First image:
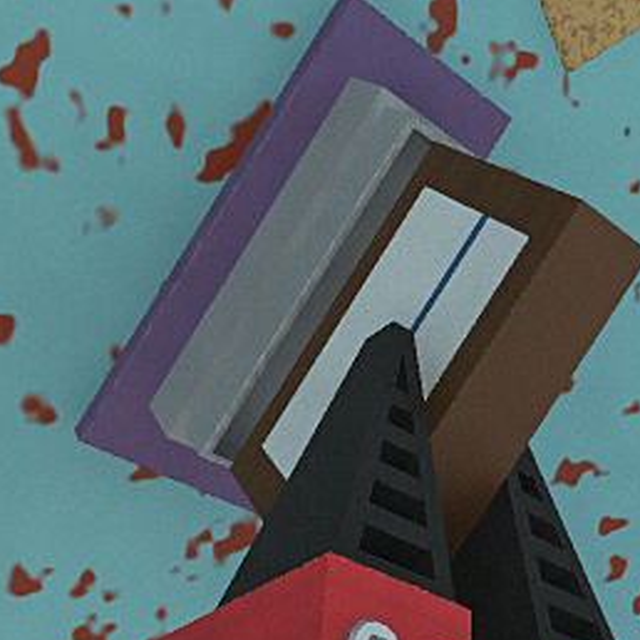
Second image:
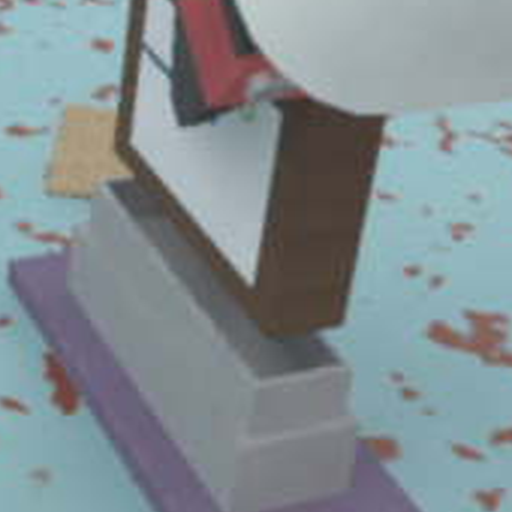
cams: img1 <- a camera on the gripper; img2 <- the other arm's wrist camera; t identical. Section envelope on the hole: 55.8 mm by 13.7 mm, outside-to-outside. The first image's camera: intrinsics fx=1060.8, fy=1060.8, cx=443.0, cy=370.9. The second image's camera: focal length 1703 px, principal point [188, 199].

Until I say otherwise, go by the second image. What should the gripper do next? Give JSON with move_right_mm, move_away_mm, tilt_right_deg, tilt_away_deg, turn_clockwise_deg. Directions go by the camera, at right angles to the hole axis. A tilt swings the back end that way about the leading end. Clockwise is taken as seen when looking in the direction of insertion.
{"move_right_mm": 0.0, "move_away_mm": 0.0, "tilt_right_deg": 0, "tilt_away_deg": 0, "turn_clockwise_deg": 0}
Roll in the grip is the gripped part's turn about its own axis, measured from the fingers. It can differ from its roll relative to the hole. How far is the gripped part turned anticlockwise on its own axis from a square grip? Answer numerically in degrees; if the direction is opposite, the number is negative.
0
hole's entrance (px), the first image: [347, 313]
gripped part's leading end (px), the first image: [363, 326]
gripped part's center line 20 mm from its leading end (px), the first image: [422, 375]
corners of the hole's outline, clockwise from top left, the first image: [414, 127], [481, 176], [285, 485], [211, 452]
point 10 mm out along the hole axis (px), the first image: [373, 334]
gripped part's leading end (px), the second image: [220, 233]
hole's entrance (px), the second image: [215, 266]
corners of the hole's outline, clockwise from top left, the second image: [103, 182], [178, 172], [342, 363], [259, 380]
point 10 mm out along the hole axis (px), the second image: [223, 212]
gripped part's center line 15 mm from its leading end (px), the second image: [233, 148]
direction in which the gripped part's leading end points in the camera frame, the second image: [-0.12, 0.85, 0.51]
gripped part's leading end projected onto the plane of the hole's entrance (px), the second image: [215, 266]
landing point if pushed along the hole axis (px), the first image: [347, 313]
